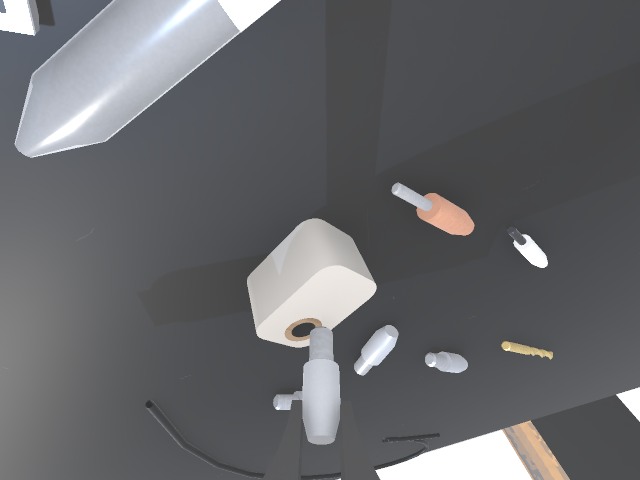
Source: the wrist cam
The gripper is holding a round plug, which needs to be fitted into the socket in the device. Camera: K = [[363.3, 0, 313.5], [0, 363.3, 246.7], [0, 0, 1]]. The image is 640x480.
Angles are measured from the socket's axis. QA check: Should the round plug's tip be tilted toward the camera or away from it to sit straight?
The tip should be tilted 3° toward the camera.

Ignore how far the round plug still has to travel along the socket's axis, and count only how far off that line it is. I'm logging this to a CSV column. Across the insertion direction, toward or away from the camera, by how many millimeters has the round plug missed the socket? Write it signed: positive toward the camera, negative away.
-3

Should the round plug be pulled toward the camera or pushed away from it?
pulled

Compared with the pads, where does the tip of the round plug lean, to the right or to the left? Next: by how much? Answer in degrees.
0°

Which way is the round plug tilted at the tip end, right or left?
Right

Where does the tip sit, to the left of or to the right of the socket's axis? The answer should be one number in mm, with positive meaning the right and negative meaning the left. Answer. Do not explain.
6

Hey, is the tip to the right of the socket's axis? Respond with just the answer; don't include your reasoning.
Yes
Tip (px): (321, 330)
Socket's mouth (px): (303, 329)
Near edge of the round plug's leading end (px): (320, 326)
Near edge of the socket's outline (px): (301, 323)
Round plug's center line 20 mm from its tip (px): (321, 385)
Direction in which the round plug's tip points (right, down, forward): [0.02, -0.70, 0.72]
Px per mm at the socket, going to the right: 2.9

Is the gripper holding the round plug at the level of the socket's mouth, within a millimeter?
Yes
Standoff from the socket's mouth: 1 mm
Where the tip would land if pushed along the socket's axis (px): (320, 328)
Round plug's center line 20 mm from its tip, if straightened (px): (338, 383)
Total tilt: 16°
